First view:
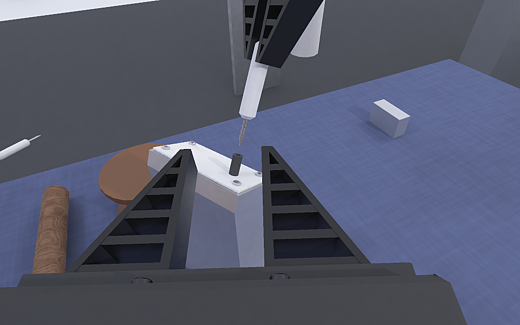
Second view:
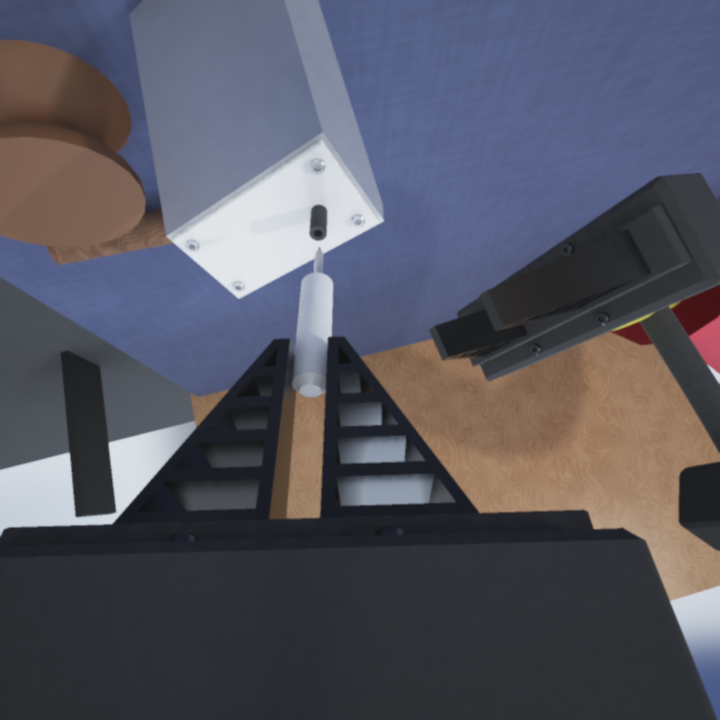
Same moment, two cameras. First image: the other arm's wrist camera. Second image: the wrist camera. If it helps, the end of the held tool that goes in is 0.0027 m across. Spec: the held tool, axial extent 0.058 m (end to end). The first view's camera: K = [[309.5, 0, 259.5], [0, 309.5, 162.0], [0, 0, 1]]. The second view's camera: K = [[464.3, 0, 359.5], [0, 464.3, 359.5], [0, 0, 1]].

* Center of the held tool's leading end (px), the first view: (239, 145)
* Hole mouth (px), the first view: (237, 155)
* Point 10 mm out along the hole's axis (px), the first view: (241, 139)
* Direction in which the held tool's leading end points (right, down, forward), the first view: [-0.25, 0.92, 0.31]
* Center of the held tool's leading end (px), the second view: (319, 247)
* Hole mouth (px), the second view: (318, 233)
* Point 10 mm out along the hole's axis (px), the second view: (317, 252)
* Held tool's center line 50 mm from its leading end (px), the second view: (312, 366)
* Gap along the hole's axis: 6 mm
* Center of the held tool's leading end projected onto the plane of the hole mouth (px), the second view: (320, 235)
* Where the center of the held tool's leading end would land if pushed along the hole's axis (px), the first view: (237, 155)
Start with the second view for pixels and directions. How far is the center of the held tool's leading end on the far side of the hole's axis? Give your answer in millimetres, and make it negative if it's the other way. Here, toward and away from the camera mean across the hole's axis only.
1
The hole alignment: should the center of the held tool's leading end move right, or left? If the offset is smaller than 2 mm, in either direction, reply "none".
none
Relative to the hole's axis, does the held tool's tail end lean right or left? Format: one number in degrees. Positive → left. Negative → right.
0
